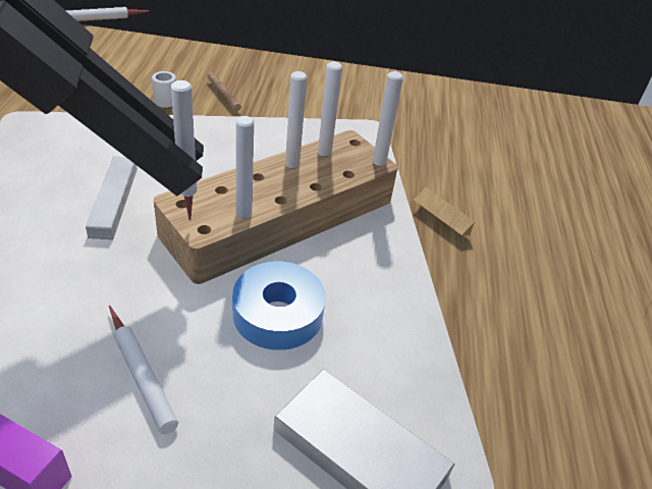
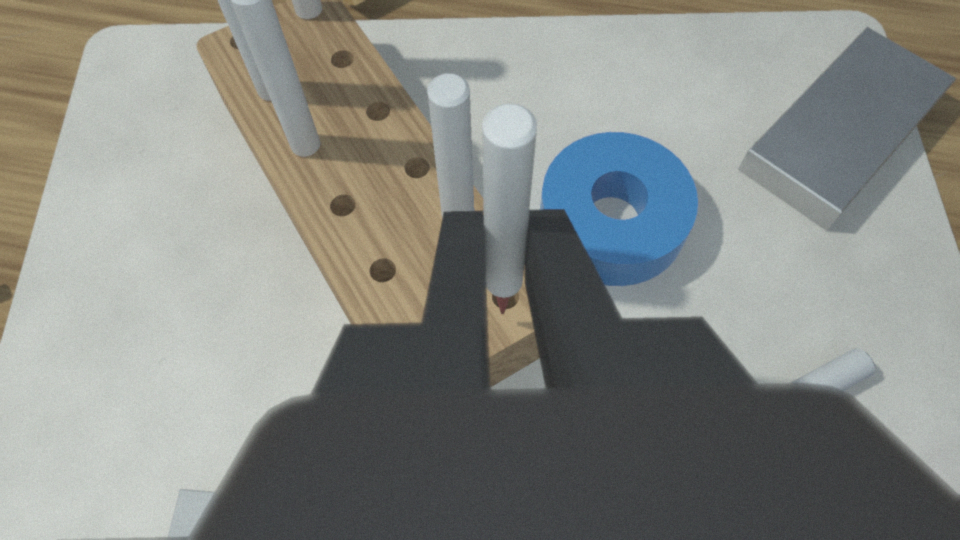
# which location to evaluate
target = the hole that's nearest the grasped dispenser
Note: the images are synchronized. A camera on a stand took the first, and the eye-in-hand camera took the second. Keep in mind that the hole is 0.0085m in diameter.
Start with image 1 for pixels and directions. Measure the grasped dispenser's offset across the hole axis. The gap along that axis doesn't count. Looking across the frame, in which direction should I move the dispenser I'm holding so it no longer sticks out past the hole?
To the right.
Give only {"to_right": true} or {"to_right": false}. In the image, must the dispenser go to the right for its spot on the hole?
{"to_right": true}
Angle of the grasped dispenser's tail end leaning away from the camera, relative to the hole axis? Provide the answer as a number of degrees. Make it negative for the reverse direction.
0
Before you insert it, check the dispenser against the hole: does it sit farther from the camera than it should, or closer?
Farther
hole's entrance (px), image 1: (204, 229)
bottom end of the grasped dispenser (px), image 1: (189, 219)
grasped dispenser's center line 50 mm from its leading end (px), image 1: (185, 151)
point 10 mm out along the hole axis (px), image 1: (203, 217)
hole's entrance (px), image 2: (505, 296)
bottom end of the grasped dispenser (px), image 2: (502, 312)
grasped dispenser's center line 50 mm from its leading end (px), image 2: (505, 230)
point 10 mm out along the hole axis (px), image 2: (506, 283)
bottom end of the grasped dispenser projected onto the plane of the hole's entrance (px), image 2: (502, 321)
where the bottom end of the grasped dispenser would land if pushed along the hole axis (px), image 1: (190, 228)
